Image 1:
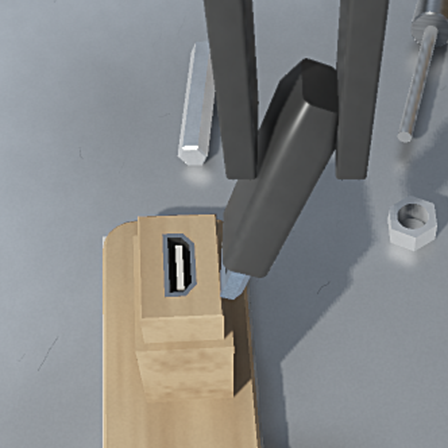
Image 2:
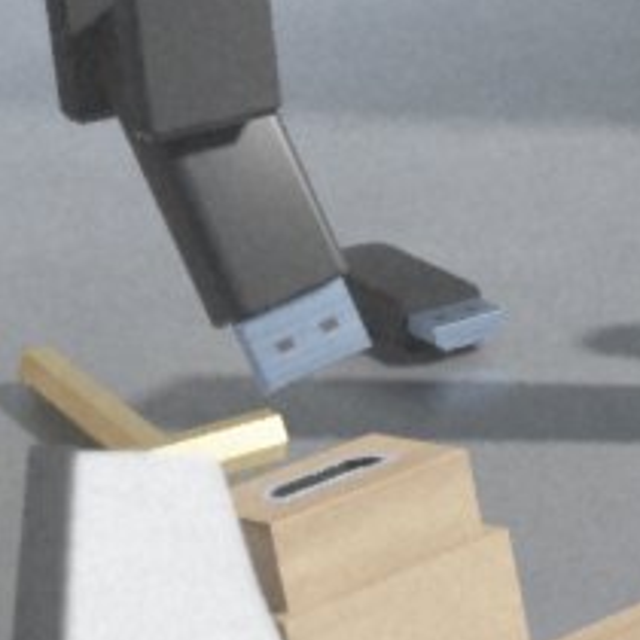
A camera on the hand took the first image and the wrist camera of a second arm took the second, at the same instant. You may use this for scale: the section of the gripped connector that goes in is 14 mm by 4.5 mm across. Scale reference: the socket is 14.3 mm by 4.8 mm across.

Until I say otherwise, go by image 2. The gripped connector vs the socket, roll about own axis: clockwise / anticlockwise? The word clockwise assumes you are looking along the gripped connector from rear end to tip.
Clockwise
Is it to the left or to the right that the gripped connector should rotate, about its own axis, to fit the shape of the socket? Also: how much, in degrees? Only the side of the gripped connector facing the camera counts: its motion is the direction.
Right, 6 degrees
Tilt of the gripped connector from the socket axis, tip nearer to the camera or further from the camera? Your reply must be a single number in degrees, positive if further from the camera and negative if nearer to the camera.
-12
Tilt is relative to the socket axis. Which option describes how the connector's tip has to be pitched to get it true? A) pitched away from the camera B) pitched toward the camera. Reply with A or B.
A
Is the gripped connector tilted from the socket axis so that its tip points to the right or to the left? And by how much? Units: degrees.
Right, 13 degrees
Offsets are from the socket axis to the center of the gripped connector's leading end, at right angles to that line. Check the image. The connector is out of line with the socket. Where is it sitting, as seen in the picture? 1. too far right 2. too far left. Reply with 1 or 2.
1
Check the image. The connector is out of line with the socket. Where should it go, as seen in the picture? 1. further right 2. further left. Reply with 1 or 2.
2
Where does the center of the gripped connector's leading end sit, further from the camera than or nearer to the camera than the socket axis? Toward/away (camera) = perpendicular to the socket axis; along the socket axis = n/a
Further
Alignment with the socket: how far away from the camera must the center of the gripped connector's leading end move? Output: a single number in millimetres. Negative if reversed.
-13.6
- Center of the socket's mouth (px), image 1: (179, 264)
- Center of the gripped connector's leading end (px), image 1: (231, 272)
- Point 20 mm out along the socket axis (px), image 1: (173, 204)
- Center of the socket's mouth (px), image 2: (323, 476)
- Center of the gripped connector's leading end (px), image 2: (314, 372)
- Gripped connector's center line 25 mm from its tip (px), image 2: (225, 174)
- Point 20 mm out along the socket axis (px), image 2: (288, 304)
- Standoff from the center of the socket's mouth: 8.7 mm
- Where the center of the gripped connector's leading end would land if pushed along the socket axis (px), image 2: (329, 443)
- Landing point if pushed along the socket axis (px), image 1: (231, 295)
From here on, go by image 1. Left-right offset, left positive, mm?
-10.8 mm
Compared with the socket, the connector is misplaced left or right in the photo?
Right
